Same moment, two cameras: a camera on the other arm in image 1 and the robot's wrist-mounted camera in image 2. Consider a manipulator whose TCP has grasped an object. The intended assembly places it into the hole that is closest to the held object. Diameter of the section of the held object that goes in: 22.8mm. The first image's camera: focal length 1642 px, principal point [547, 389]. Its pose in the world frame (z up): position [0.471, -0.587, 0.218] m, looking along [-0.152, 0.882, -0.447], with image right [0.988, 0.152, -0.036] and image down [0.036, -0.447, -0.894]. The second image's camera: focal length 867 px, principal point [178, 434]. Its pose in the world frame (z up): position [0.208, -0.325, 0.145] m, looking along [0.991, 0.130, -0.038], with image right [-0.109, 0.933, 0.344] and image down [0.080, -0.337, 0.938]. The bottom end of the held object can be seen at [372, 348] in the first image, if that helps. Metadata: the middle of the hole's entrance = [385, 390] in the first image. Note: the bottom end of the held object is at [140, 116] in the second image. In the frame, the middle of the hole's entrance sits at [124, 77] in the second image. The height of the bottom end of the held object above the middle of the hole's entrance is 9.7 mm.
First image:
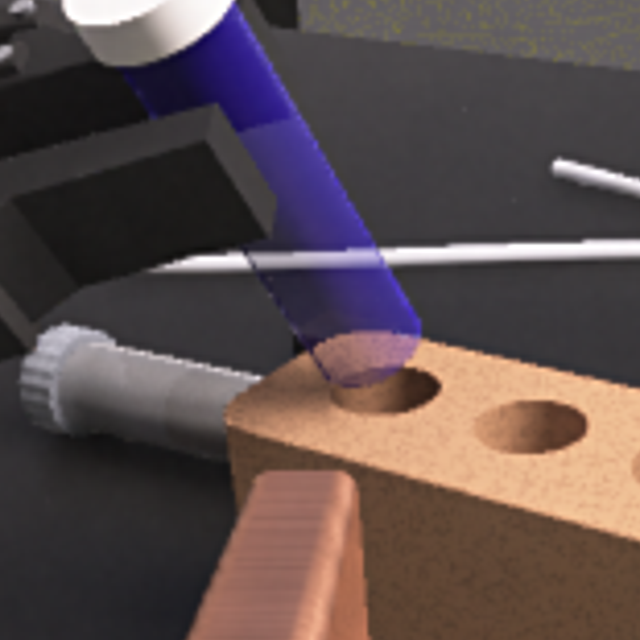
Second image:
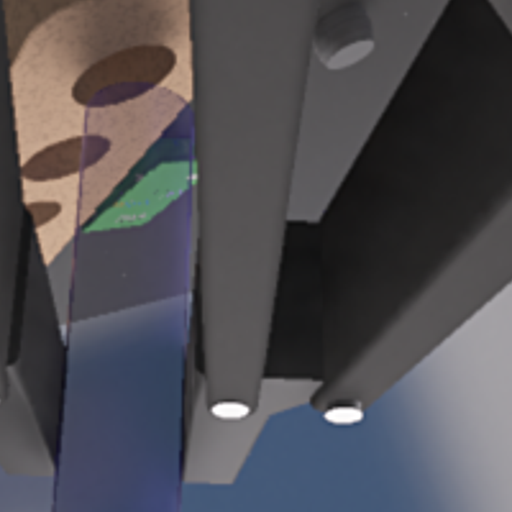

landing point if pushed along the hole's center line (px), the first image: [376, 390]
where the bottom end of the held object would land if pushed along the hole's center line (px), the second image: [124, 72]
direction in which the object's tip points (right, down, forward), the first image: [0.33, 0.63, 0.71]
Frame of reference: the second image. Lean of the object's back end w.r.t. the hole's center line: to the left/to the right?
left
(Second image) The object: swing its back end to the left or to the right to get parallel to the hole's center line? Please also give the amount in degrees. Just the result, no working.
right, 20°
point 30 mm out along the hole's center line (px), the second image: [173, 209]
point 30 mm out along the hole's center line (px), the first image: [373, 258]
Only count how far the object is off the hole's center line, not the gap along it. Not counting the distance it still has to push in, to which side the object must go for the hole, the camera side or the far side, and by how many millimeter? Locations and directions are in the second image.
To the far side, 2.0 mm.
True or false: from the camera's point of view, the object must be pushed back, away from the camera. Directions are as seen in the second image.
True
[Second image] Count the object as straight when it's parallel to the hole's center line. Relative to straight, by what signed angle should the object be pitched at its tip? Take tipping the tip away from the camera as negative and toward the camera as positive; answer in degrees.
+20°
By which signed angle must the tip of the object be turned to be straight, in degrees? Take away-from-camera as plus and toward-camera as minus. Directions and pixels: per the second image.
-20°
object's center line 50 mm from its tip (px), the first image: [264, 176]
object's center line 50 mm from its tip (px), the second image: [126, 335]
